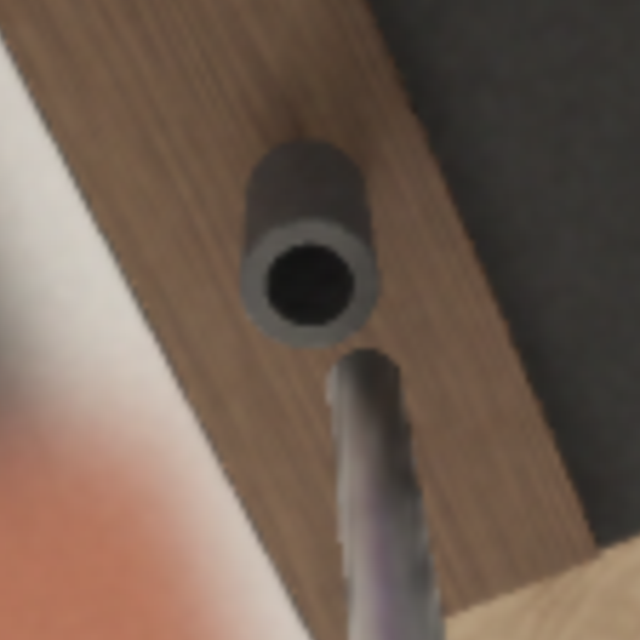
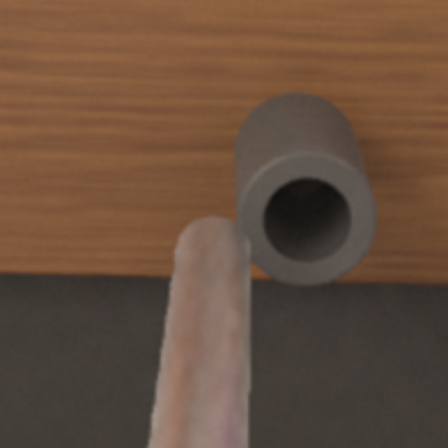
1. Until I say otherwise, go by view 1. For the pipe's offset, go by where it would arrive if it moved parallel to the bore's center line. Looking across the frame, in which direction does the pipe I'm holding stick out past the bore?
To the right.
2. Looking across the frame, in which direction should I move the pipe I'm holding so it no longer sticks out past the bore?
To the left.
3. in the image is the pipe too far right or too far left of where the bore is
too far right
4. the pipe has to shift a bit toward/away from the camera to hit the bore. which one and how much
toward, 8 mm
